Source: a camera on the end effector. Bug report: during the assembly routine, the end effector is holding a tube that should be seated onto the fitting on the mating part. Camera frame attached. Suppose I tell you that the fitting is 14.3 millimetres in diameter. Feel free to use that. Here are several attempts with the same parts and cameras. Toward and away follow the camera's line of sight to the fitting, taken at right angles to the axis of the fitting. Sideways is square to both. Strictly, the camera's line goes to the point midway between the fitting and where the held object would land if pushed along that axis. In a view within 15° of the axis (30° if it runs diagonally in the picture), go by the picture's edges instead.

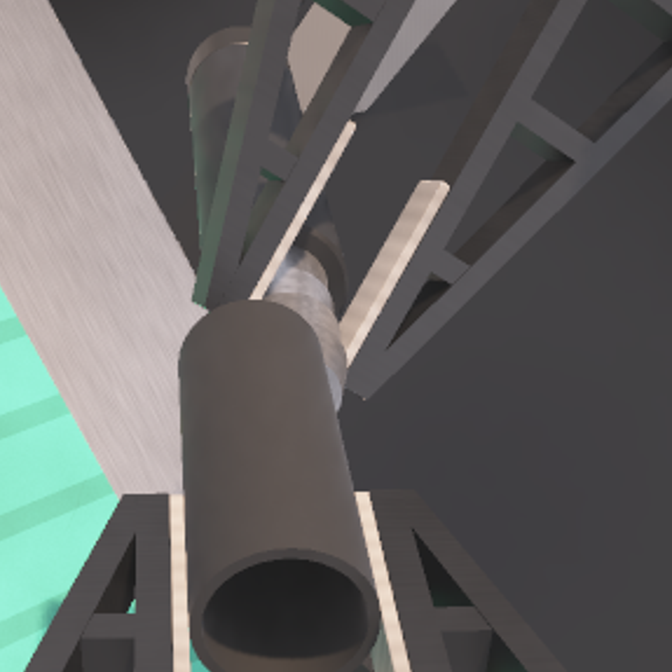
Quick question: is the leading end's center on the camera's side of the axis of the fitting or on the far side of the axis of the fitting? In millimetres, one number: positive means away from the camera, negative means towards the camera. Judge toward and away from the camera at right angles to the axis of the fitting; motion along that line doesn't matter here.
-7.5
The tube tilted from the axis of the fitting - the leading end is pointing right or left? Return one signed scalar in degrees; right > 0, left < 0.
0
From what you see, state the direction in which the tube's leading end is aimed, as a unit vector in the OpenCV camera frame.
[-0.04, -0.58, 0.81]

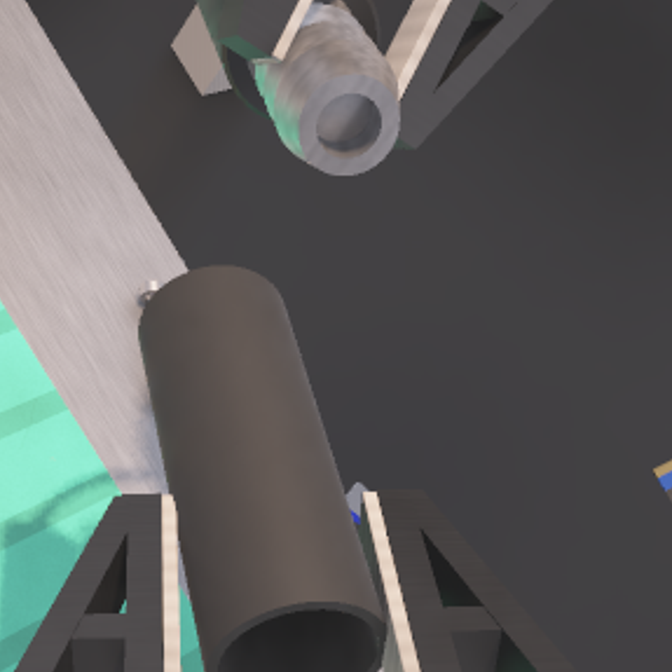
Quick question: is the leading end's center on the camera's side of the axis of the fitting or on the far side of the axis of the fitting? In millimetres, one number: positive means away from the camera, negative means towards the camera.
13.4
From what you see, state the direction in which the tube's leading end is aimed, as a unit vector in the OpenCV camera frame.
[-0.16, -0.74, 0.66]

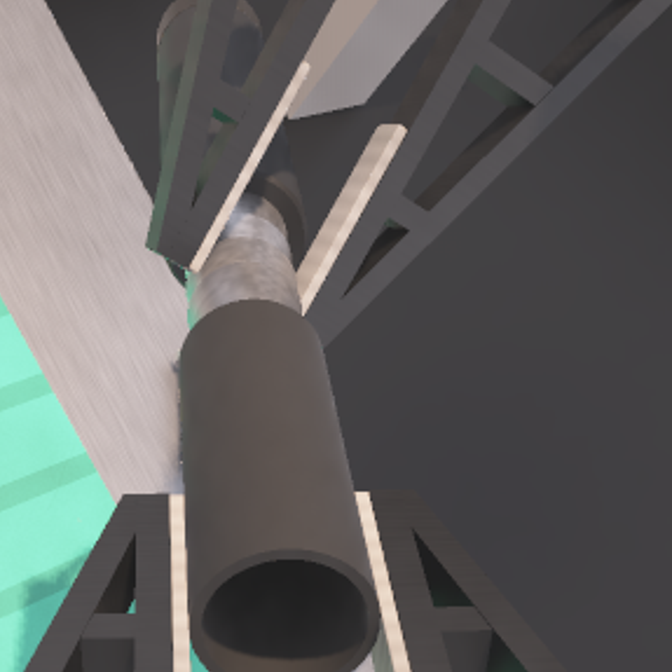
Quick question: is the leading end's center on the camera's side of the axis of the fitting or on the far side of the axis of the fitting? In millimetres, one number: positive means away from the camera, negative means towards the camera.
0.0
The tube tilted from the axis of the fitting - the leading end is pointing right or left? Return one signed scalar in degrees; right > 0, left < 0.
0
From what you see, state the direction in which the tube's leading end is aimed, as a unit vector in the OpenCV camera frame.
[-0.03, -0.58, 0.81]

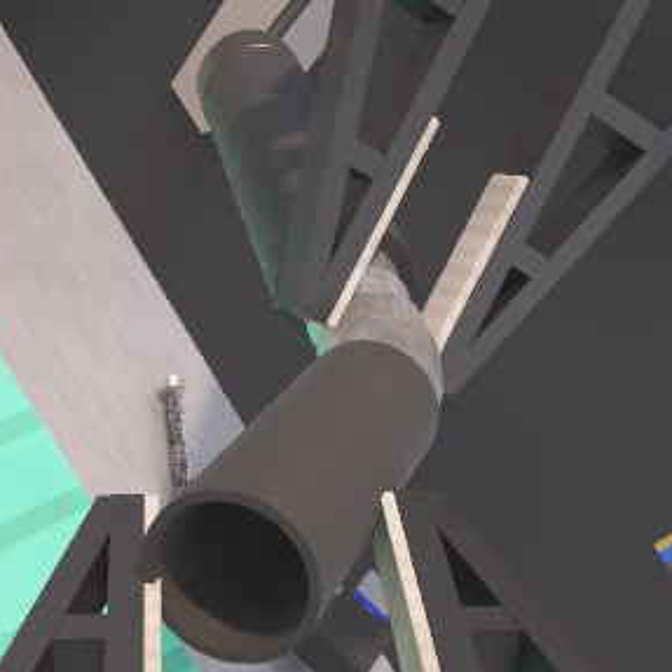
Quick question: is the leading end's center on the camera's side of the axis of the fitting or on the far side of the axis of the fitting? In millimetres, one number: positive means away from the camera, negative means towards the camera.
-2.8
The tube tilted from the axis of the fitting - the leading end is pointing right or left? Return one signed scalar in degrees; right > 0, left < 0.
21
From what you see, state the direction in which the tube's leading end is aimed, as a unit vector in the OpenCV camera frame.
[0.37, -0.39, 0.85]

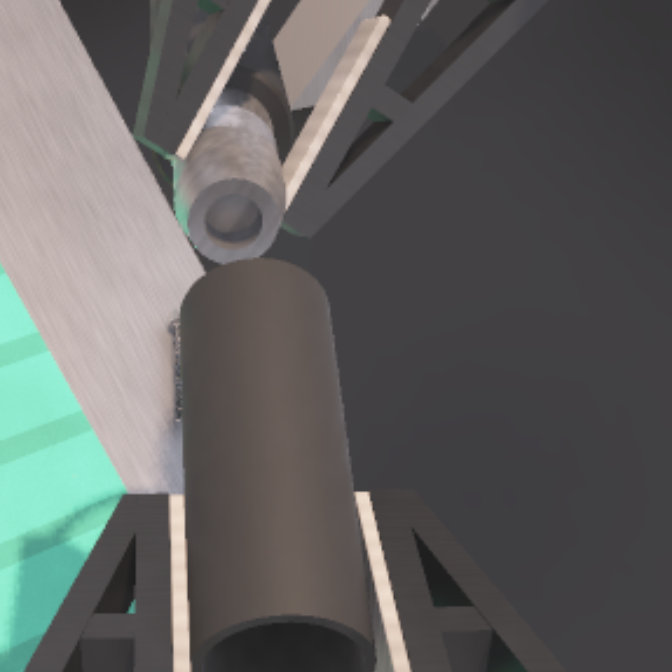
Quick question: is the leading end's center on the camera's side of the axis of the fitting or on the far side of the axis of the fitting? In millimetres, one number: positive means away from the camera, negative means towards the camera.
3.8
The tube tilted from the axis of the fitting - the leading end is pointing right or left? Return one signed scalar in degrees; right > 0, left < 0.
2
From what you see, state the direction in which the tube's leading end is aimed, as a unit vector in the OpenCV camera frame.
[-0.03, -0.77, 0.63]

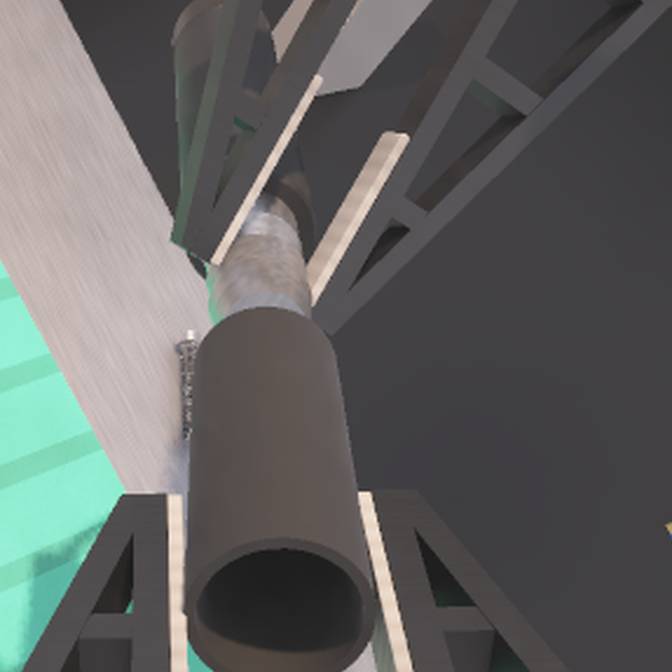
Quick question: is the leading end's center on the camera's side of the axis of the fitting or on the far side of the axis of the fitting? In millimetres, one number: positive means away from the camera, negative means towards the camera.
-5.8
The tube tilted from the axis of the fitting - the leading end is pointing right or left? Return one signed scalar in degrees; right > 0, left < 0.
2
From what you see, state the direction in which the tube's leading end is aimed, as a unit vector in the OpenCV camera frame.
[0.01, -0.55, 0.84]

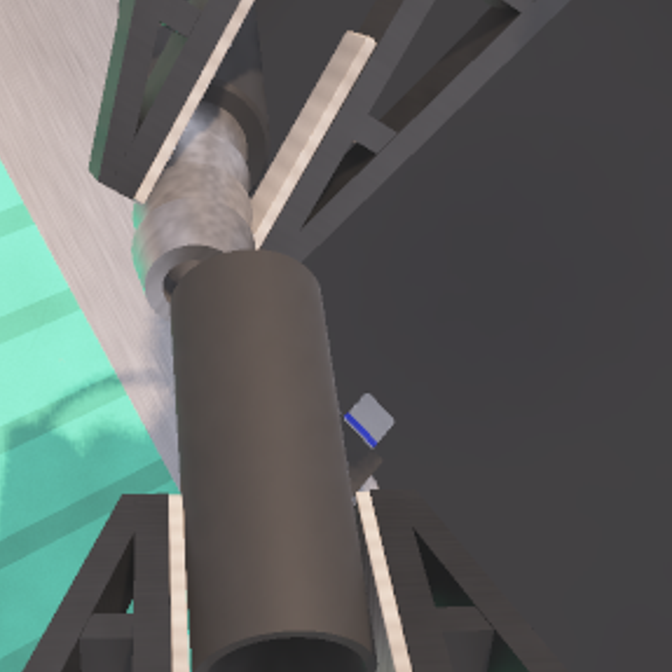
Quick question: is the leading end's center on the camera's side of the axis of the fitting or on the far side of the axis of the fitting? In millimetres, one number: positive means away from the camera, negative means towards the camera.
1.5
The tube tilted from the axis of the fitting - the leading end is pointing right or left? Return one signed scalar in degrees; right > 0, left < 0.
-2
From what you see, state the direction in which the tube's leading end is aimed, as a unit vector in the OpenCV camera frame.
[-0.06, -0.81, 0.58]

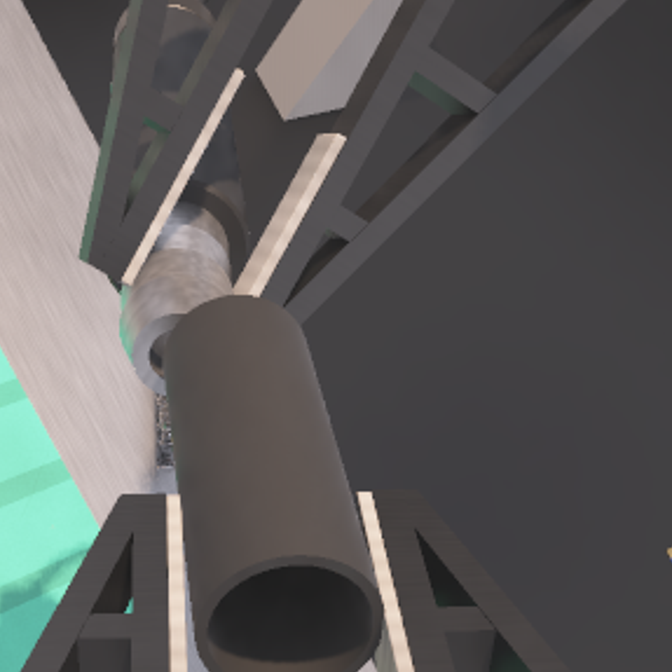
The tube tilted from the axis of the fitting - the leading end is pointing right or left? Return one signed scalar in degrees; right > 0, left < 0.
-3
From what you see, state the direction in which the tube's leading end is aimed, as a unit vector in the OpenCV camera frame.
[-0.08, -0.60, 0.79]
